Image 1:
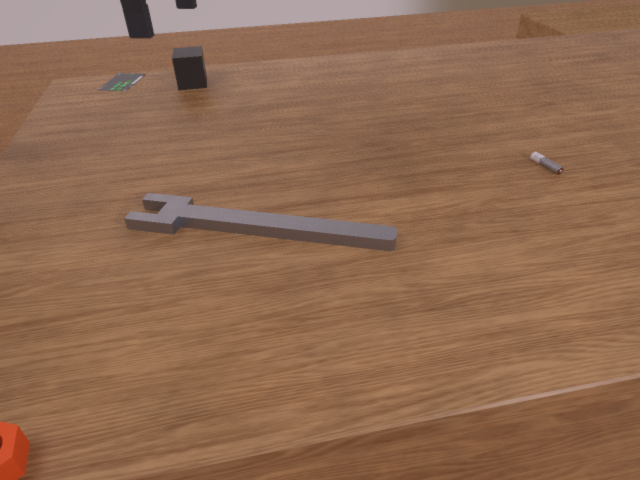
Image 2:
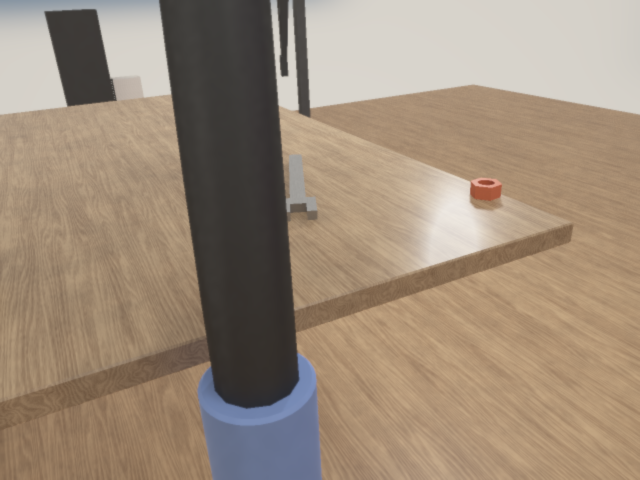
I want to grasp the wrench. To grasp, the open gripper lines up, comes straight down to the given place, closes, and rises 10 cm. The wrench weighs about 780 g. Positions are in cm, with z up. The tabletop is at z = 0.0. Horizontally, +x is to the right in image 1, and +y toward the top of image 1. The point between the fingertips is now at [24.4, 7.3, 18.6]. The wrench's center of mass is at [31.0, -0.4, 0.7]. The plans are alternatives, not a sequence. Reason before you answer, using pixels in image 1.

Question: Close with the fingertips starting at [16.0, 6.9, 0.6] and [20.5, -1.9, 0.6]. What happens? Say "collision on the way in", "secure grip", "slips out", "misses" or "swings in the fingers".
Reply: Open fingertips: [126, 189] and [143, 234]
Their height above the table: 0.6 cm
Way in: clear.
The fingers overlap it by 0.7 cm from their tips.
They meet a corner or a slope.
That's too steep for friction to hold.
Answer: slips out

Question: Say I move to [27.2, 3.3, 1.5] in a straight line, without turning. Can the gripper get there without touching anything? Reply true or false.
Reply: Path of the gripper's tip: [166, 21] to [216, 197]
Height above the table: 18.6 cm to 1.5 cm
Nothing is in the way.
Answer: true

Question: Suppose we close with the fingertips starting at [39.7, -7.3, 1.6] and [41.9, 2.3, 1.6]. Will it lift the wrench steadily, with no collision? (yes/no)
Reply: Open fingertips: [333, 257] and [353, 199]
Their height above the table: 1.6 cm
Way in: clear.
Between the pads: nothing. They close 0.2 cm short of it.
Answer: no

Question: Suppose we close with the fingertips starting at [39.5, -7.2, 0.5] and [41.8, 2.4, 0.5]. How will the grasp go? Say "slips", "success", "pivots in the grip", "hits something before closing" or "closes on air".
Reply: Open fingertips: [332, 265] and [351, 206]
Their height above the table: 0.5 cm
Way in: clear.
The fingers overlap it by 0.9 cm from their tips.
Width at the pads: 2.3 cm
Once gripped, the pads press on it head-on.
Weight: about 780 g
Center of mass: [248, 222], 9.8 cm horizontally from the middle of where it's gripped
That's more twist than the pads can resist.
Answer: pivots in the grip

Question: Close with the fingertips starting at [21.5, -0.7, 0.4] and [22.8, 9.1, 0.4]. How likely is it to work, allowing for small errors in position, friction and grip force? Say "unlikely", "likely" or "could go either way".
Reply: Open fingertips: [156, 228] and [189, 179]
Their height above the table: 0.4 cm
Way in: a finger hits the wrench at [146, 220].
Answer: unlikely

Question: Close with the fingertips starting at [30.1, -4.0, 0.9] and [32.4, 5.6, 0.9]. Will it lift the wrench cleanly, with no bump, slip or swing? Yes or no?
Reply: Open fingertips: [234, 242] and [267, 190]
Their height above the table: 0.9 cm
Way in: clear.
The fingers overlap it by 0.5 cm from their tips.
Width at the pads: 2.2 cm
Once gripped, the pads press on it head-on.
Weight: about 780 g
Center of mass: [248, 222], 0.1 cm horizontally from the middle of where it's gripped
The pads can hold that.
Answer: Yes
